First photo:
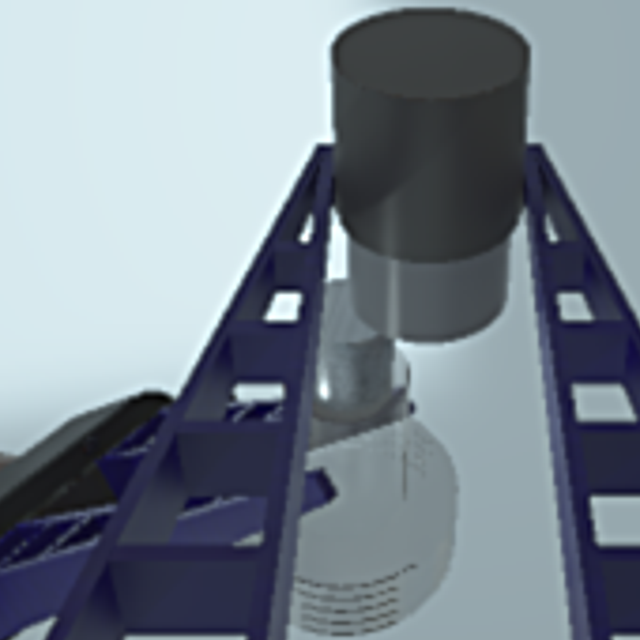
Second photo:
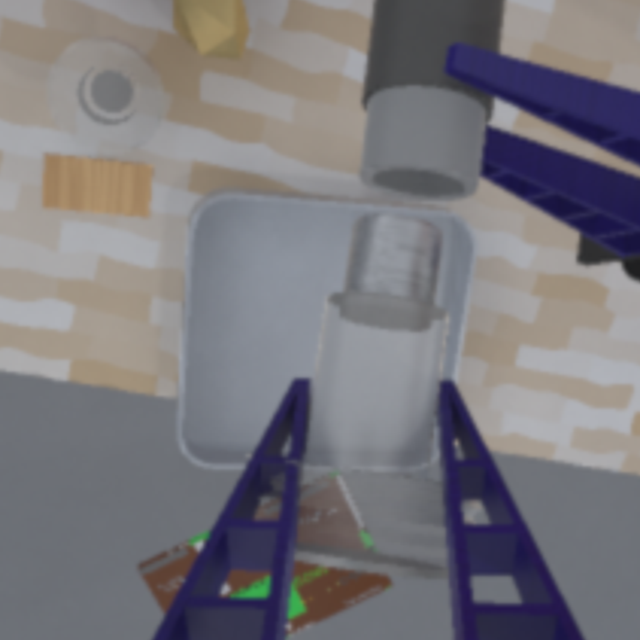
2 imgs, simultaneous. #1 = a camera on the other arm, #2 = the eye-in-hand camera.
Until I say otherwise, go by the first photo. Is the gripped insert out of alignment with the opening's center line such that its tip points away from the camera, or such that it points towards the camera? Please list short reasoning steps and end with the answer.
Tip at (345, 309)
50 mm back along its center line: (346, 489)
If it were straight, that would be at (352, 496)
The difference has a component of 7.5 px away from the camera
At about 3.89 px/mm, that's 7.5 / 3.89 = 1.9 mm
Its back end leans asin(1.9 / 50) = 2° that way, so its tip points towards the camera
=> Towards
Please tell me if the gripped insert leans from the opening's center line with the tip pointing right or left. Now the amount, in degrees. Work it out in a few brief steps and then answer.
Tip at (345, 309)
50 mm back along its center line: (346, 489)
If it were straight, that would be at (352, 496)
The difference has a component of 5.9 px left
At about 4.81 px/mm, that's 5.9 / 4.81 = 1.2 mm
Its back end leans asin(1.2 / 50) = 1° that way, so its tip points right
=> Right, 1°
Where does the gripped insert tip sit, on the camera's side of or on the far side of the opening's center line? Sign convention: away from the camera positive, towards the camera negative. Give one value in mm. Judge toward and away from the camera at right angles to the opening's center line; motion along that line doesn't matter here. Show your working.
The first photo: tip at (345, 309), opening at (428, 290)
The second photo: tip at (398, 227), opening at (417, 184)
Let g be the gap along the axis, d the offset away from the first photo's camera, and s the offset to the right in the first photo
s ≈ -14.7 mm
In the first photo it looks 3.6 mm out along the axis: 0.77 g - 0.64 d - 0.03 s = 3.6
In the second photo it looks -2.9 mm across the axis (right is positive): -0.83 d - 0.56 s = -2.9
Solving: g = 15.3 mm, d = 13.4 mm
=> 13.4
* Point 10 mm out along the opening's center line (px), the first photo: (427, 335)
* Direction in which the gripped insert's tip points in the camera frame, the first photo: [0.03, -0.86, -0.51]
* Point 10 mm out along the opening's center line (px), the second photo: (412, 227)
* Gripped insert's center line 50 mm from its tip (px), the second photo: (364, 474)
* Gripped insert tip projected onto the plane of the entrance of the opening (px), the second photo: (407, 155)
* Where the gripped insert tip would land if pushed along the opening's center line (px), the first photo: (343, 243)
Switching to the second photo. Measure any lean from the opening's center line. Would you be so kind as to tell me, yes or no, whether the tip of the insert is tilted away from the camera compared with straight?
Yes
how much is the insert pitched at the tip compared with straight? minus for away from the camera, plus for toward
-2°
